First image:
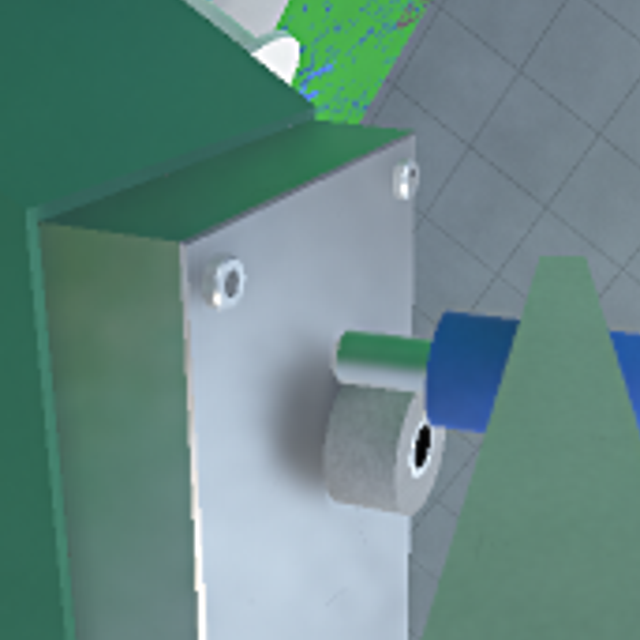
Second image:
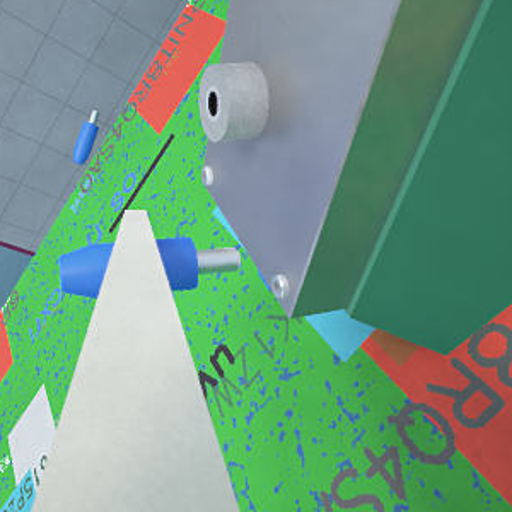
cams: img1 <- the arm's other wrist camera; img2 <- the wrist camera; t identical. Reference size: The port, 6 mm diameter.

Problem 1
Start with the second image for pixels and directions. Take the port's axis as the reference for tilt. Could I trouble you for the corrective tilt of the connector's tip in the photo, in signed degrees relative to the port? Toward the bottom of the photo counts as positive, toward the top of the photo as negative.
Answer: -2.9°
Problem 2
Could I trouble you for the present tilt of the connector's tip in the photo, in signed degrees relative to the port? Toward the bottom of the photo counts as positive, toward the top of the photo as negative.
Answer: +2.9°
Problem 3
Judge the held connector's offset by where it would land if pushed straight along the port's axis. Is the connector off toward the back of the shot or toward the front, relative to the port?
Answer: Toward the front
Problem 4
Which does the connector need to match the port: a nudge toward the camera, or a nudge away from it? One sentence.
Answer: It needs a nudge away from the camera.
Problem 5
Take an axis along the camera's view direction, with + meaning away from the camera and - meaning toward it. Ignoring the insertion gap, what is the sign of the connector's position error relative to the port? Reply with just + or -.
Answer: -
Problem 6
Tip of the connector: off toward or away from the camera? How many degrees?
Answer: Toward, 3.7°
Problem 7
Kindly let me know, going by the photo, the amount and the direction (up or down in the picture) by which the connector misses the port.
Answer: Down, 36.3 mm
